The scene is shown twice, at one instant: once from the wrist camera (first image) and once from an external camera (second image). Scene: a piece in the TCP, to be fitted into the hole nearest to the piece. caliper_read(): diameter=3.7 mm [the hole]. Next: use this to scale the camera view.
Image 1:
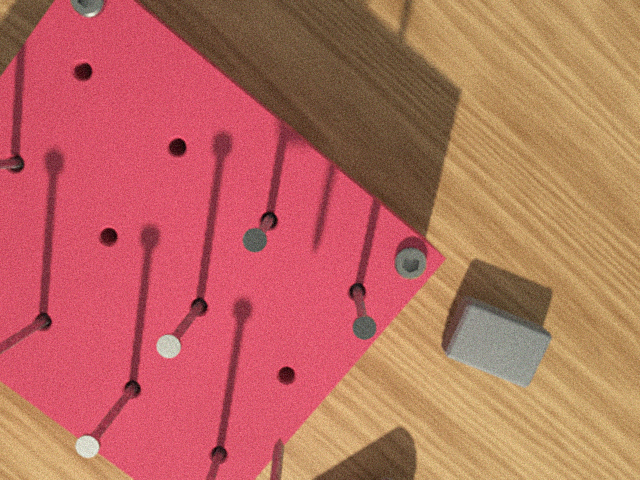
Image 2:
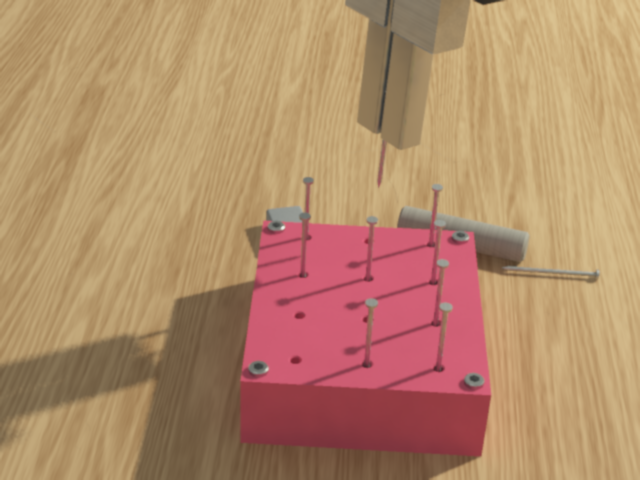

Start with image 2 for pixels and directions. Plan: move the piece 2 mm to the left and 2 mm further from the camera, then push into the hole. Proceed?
No. That move goes the wrong way. Tilt the piece's back end 2.6 degrees to the left and 3.2 degrees nearer to the camera, pivoting on its tip. Move the piece 2 mm to the left and 2 mm nearer to the camera. Then slide it straight in.
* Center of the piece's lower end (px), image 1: [280, 438]
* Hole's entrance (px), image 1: [286, 374]
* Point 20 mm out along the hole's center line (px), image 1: [279, 414]
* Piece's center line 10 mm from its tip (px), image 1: [276, 470]
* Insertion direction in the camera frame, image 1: [0.01, -0.16, 0.99]
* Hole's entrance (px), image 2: [368, 240]
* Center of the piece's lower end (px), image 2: [378, 187]
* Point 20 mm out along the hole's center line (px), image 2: [371, 197]
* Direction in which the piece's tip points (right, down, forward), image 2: [-0.09, 0.85, 0.53]
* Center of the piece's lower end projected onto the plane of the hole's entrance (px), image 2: [374, 237]
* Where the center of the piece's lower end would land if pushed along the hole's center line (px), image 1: [287, 389]
